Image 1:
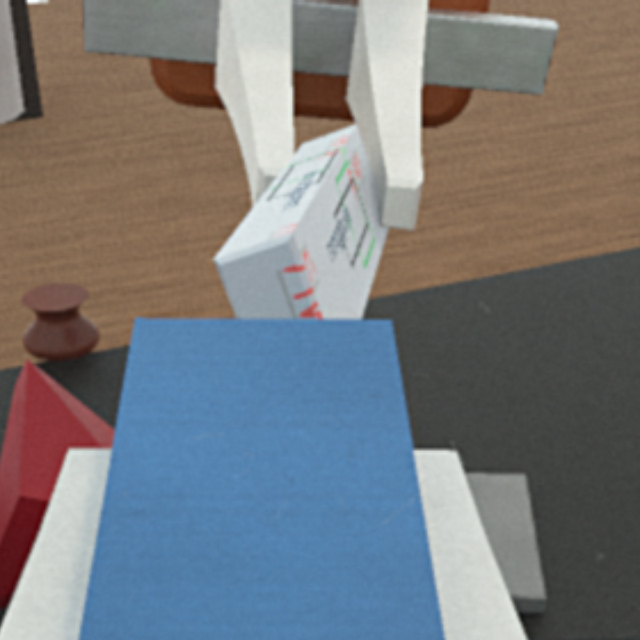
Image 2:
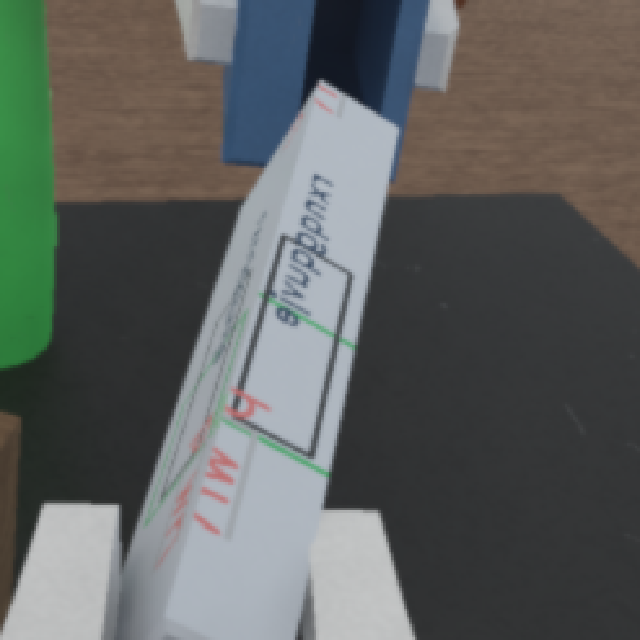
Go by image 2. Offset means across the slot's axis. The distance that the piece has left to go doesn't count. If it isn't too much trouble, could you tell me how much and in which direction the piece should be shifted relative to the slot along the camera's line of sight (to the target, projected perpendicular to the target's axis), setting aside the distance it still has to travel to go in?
0.8 mm toward the camera
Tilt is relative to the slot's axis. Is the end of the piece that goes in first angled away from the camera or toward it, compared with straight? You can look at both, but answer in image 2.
toward
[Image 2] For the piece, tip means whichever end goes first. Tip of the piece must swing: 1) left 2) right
1
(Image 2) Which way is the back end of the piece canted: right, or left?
It's canted left.
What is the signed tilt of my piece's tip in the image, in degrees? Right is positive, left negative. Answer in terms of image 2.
12°
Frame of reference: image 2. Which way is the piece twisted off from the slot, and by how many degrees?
Clockwise, 22°
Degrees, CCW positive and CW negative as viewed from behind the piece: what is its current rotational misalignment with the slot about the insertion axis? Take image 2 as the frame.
-22°
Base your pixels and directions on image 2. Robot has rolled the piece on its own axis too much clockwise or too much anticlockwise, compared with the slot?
clockwise
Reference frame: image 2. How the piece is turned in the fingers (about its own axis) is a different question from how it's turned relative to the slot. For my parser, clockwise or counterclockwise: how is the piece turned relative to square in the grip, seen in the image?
clockwise
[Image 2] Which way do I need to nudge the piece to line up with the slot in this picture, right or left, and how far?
Right, 5.4 mm
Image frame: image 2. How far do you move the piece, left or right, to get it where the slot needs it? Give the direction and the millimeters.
5.4 mm right
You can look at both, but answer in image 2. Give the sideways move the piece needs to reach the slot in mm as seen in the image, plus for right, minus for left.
+5.4 mm
